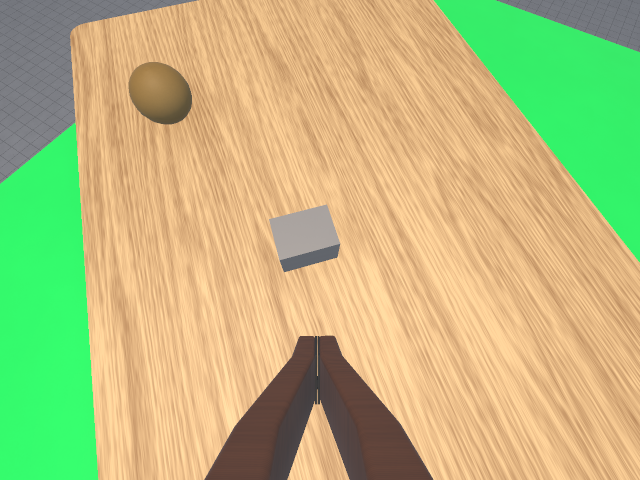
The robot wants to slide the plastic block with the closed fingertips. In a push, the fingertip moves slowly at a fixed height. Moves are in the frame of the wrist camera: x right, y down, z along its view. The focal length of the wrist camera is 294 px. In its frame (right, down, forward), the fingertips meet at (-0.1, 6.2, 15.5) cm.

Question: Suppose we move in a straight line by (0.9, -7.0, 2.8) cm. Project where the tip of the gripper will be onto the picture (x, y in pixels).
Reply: (331, 226)

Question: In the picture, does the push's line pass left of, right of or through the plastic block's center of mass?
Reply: Right of it

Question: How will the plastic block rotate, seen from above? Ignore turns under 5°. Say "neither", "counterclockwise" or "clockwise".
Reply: counterclockwise
